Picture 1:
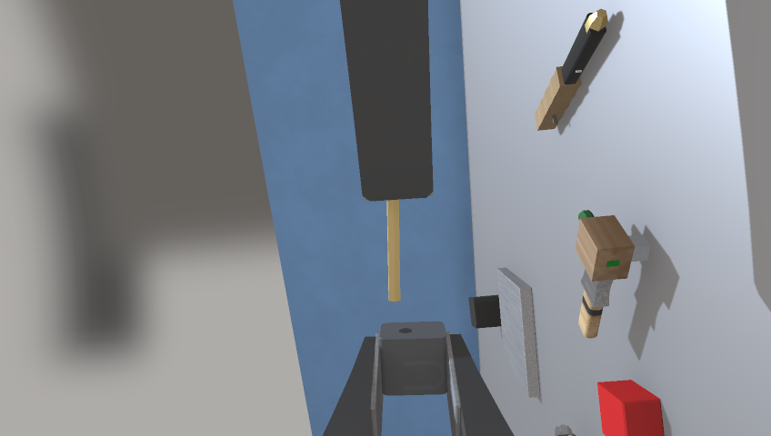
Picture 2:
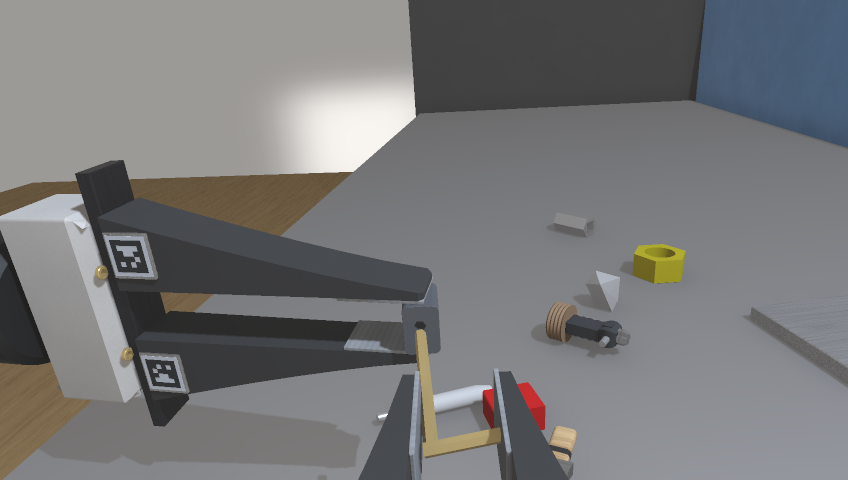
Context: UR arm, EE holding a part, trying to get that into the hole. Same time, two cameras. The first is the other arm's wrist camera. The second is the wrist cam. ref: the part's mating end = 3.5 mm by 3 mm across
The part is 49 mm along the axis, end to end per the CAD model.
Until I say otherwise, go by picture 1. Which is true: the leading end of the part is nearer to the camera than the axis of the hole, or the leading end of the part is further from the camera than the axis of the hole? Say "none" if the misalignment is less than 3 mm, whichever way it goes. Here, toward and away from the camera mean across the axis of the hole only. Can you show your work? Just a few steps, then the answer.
Picture 1: leading end at (394, 300), hole at (405, 330)
Picture 2: leading end at (420, 333), hole at (420, 326)
Let g be the gap along the axis, d the offset away from picture 1's camera, and s the offset to the right in picture 1
s ≈ -2.7 mm
In picture 1 it looks 8.1 mm out along the axis: 0.92 g + 0.38 d = 8.1
In picture 2 it looks 0.1 mm across the axis (right is positive): 1.0 d + 0.08 s = 0.1
Solving: g = 8.7 mm, d = 0.3 mm
Final answer: none
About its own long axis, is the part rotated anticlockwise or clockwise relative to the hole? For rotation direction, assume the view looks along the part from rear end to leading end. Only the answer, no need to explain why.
anticlockwise
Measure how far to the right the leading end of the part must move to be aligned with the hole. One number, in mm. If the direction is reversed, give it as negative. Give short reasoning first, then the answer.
Leading end at (394, 300), hole at (405, 330)
Gap along the axis ≈ 8.6 mm
Pushed straight in, it lands at (395, 330)
Its miss has a component of 9.8 px to the left
Scale that way ≈ 3.65 px/mm
Offset = 9.8 / 3.65 = 2.7 mm
Final answer: 2.7
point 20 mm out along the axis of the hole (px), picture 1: (402, 259)
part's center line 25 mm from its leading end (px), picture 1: (392, 209)
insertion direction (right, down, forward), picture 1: [0.05, 0.98, 0.17]
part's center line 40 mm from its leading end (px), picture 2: (429, 427)
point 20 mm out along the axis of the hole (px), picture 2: (420, 362)
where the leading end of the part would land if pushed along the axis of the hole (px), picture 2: (420, 318)
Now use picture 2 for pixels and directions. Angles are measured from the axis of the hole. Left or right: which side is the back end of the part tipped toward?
Right
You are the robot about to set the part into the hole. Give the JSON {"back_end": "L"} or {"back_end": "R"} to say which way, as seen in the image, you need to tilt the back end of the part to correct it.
{"back_end": "L"}
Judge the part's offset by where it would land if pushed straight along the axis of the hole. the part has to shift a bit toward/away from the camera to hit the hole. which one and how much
away, 2.7 mm
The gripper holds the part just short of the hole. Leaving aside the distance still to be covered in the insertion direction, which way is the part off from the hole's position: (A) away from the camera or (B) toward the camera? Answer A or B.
B
